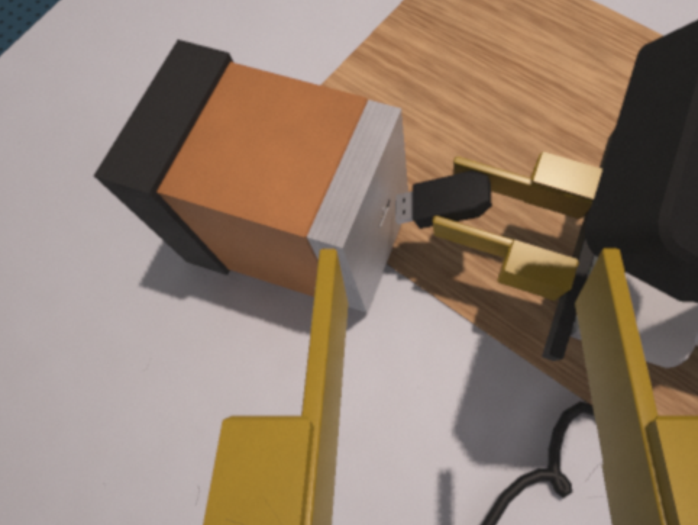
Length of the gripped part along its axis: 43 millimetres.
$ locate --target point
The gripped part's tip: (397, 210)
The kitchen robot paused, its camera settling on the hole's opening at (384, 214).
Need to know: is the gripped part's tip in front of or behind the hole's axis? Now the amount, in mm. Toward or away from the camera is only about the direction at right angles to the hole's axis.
Hard to tell from this view: probably between 1.0 mm in front and 11.0 mm behind. I'd look again from closer, or from another side.
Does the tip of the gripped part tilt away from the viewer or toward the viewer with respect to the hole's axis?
away
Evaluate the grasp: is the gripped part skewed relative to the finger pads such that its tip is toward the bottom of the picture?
yes
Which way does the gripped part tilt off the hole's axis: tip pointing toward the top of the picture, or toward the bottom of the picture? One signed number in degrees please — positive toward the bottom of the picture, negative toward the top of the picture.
26
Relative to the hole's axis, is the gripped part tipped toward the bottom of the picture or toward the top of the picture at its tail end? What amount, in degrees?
up, 26°
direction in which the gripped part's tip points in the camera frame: [-0.93, 0.14, 0.34]
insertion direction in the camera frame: [-0.95, -0.30, 0.14]
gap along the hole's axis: 4.6 mm
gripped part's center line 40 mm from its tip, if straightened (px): (481, 235)
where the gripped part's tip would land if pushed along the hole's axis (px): (387, 207)
